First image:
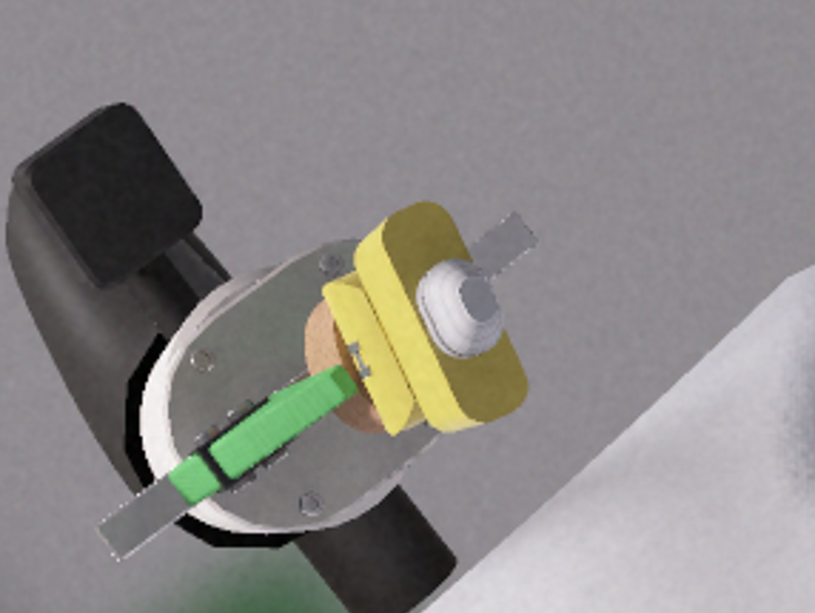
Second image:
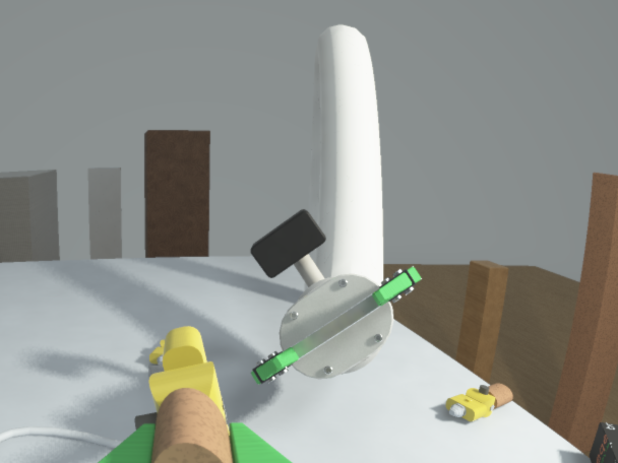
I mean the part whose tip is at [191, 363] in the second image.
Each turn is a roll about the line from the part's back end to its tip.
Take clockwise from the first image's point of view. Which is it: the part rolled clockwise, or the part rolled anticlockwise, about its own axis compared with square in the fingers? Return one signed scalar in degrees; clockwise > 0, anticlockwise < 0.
+11.9
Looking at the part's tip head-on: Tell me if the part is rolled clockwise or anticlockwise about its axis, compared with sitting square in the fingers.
Clockwise
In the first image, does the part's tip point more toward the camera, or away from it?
Toward
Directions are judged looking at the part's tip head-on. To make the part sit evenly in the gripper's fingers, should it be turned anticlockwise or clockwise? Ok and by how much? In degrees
Anticlockwise, 11.9°
